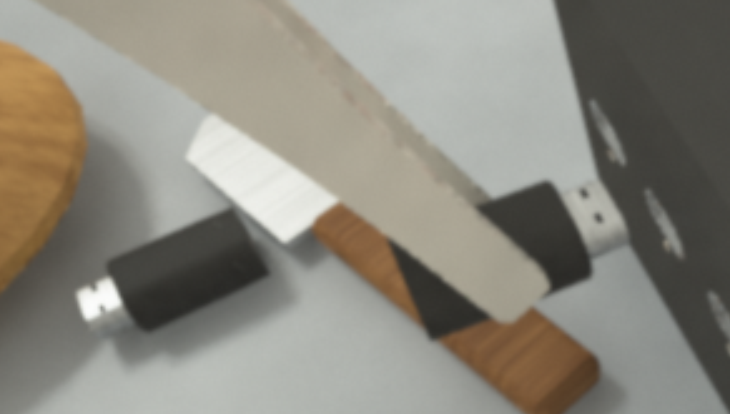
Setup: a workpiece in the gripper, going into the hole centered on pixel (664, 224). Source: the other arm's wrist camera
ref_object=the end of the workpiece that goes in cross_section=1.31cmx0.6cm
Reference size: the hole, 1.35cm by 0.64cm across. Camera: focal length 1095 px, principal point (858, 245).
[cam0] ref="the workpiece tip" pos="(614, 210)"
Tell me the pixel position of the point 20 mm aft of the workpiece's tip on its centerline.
(488, 259)
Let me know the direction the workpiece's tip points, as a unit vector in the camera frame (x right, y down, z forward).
[0.86, -0.37, 0.35]
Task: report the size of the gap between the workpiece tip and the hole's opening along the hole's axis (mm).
9.2
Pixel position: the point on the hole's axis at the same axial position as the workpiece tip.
(614, 245)
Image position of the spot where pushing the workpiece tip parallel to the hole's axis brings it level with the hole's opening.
(668, 188)
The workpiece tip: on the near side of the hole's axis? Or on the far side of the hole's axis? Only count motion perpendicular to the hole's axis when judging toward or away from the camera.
Near side
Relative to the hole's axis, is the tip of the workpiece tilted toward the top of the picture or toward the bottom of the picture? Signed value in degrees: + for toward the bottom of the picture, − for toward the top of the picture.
1
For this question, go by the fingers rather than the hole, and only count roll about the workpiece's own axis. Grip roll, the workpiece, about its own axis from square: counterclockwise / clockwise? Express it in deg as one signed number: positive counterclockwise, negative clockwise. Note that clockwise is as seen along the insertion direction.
-20
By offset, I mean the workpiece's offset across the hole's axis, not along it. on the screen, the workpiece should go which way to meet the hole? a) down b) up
a
